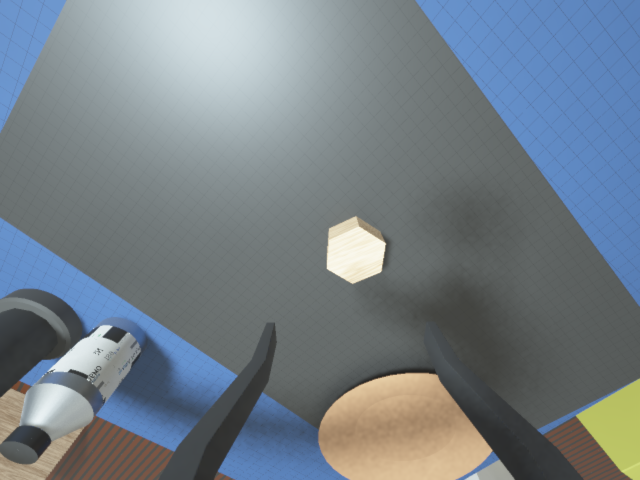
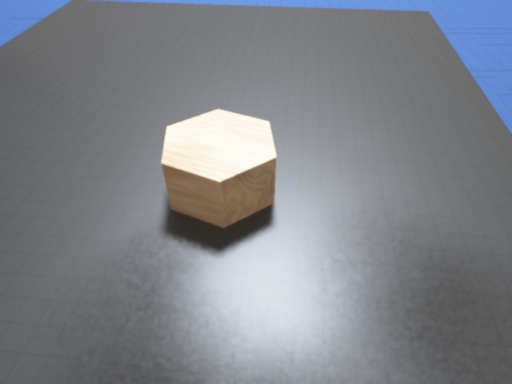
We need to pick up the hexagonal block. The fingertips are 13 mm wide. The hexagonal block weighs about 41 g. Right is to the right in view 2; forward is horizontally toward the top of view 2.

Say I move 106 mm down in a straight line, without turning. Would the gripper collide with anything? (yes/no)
no
